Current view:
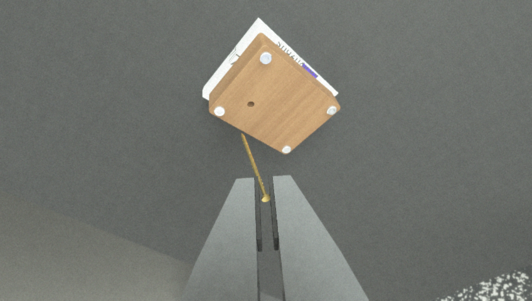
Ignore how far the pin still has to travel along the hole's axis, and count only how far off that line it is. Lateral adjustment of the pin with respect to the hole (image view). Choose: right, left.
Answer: Right
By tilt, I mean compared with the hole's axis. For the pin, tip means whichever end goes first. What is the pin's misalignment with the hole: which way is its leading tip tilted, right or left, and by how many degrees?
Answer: Left, 9 degrees
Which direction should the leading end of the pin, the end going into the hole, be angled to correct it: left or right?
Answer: right
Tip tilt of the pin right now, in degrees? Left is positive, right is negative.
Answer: +9°
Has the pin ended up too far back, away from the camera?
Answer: No
